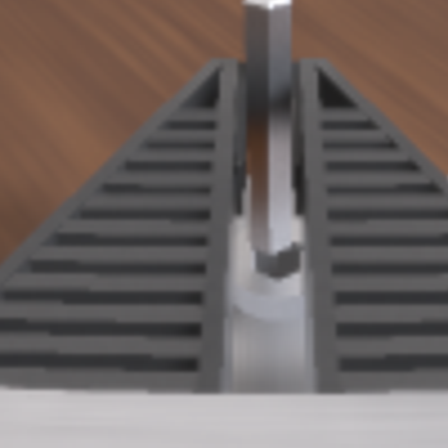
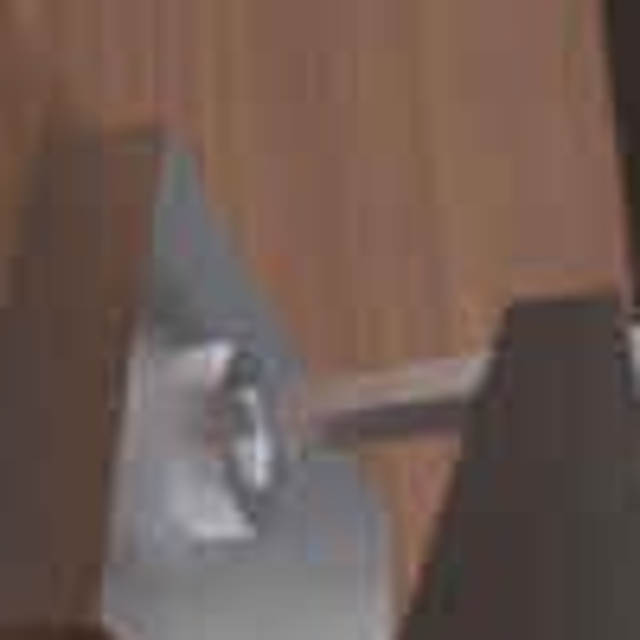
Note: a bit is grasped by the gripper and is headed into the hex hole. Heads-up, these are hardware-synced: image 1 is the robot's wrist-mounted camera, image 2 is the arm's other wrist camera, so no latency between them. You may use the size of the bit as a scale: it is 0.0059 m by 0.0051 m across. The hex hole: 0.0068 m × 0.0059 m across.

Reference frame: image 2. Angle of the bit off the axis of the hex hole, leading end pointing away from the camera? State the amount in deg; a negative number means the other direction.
-2
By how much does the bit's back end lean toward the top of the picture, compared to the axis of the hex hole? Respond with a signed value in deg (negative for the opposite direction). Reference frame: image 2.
4
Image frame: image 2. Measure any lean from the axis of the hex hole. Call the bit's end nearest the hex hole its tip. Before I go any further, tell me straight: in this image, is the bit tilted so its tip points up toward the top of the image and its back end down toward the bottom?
No
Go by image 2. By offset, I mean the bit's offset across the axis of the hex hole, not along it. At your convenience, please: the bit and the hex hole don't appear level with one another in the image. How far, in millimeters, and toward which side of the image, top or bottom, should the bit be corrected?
Toward the bottom, 1 mm
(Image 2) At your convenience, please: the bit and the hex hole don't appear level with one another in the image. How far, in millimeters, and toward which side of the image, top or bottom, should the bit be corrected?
Toward the bottom, 1 mm
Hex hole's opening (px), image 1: [278, 257]
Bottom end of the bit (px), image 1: [270, 241]
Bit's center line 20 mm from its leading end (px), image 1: [268, 112]
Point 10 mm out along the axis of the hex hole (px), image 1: [278, 200]
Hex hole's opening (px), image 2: [252, 439]
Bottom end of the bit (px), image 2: [279, 422]
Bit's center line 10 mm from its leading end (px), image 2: [413, 402]
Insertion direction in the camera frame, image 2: [-0.98, 0.11, 0.14]
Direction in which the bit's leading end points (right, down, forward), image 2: [-0.98, 0.17, 0.11]
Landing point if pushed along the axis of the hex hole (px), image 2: [248, 425]
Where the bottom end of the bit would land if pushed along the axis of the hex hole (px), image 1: [270, 254]
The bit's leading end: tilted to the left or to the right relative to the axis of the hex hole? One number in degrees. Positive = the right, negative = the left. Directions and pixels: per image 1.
0
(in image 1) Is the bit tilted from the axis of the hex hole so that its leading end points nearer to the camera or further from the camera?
Nearer
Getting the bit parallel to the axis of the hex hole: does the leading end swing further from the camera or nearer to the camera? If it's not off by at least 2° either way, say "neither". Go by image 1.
Further
